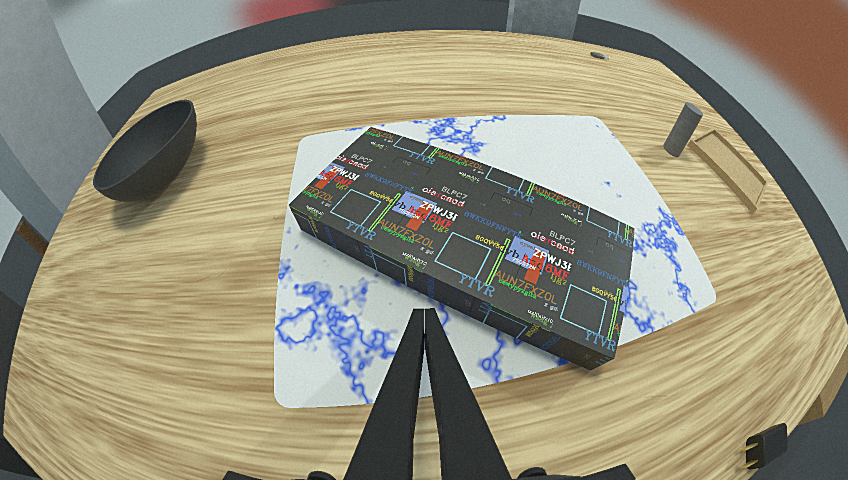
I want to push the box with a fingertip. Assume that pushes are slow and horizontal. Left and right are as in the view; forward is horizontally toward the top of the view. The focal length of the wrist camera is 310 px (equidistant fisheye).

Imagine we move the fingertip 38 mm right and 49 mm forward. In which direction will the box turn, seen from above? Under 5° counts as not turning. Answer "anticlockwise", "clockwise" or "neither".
anticlockwise

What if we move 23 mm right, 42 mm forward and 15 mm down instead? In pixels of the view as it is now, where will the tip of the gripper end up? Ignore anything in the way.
(462, 262)

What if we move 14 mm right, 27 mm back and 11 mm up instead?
(456, 369)

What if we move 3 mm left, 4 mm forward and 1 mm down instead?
(418, 312)

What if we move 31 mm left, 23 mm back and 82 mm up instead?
(290, 287)

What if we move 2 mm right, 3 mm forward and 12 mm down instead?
(427, 322)
